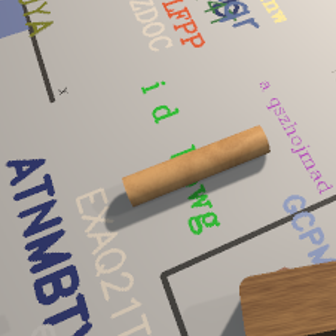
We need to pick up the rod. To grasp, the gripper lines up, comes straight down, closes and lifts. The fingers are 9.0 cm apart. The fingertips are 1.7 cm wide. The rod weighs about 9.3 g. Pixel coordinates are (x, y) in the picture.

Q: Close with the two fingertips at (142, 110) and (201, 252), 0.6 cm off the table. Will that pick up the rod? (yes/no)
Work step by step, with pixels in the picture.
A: Way in: clear.
The fingers overlap it by 1.0 cm from their tips.
Width at the pads: 1.5 cm
Once gripped, the pads press on it head-on.
Weight: about 9.3 g
Center of mass: (198, 164), 1.6 cm horizontally from the middle of where it's gripped
The pads can hold that.
Answer: yes
